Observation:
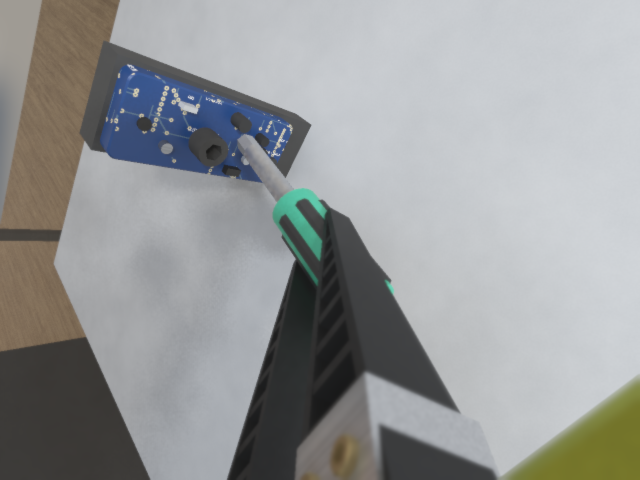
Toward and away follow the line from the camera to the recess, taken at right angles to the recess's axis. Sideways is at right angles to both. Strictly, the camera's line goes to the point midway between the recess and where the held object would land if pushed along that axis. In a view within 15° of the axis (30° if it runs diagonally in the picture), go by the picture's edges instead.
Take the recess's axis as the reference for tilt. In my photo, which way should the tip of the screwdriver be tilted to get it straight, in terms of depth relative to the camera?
Toward the camera

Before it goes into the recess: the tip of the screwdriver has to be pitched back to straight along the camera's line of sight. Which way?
Toward the lens

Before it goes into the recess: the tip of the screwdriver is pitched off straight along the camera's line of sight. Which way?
Away from the lens

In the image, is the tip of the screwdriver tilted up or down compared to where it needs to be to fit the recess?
up

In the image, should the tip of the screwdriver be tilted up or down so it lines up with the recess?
down

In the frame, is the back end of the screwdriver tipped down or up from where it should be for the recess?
down

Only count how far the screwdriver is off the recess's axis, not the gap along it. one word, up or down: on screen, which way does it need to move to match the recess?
down

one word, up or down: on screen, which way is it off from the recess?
up

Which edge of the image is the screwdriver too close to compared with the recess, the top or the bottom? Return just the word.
top
